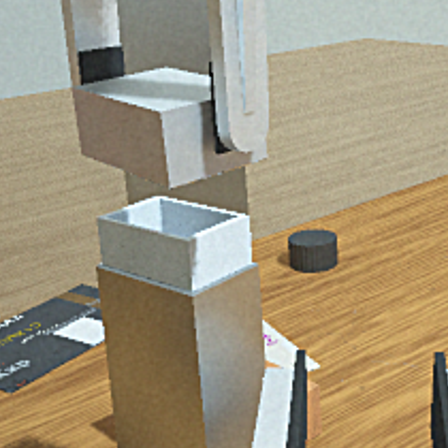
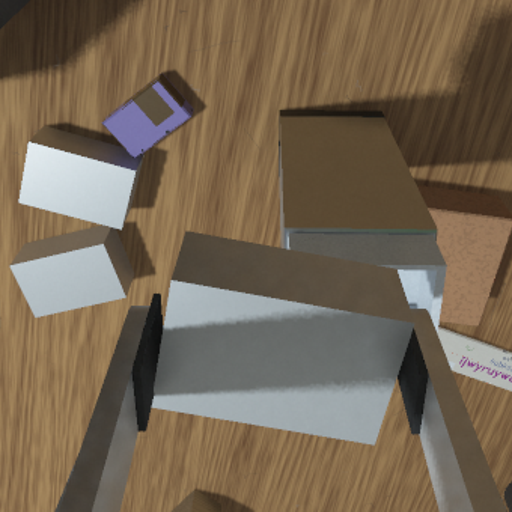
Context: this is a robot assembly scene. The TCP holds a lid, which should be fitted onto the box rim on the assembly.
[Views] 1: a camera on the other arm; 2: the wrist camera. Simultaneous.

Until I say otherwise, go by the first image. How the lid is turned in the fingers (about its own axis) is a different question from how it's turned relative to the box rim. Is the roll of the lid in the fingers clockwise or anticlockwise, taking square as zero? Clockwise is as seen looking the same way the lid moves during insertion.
clockwise

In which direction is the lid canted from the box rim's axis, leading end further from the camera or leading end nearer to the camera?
further

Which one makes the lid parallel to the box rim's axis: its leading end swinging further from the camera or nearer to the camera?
nearer

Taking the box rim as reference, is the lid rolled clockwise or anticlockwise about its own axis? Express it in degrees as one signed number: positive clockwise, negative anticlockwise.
10.5

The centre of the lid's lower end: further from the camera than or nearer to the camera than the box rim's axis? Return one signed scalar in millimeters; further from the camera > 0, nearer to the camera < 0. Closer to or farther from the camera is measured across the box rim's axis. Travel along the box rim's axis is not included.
-25

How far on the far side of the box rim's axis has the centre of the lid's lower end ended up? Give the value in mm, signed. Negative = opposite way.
-25
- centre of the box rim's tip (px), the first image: x=172, y=216
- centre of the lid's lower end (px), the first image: x=172, y=157
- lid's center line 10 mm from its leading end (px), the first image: x=166, y=113
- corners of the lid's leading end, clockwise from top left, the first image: x=81, y=155, x=173, y=131, x=267, y=159, x=170, y=189
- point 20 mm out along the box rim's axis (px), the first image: x=164, y=139
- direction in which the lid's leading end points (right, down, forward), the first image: [0.06, 0.96, 0.29]
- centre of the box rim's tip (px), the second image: x=365, y=304
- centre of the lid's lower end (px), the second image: x=278, y=307
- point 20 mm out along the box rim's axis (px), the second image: x=379, y=369
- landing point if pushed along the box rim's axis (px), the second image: x=277, y=243
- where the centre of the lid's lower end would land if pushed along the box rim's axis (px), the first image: x=180, y=249
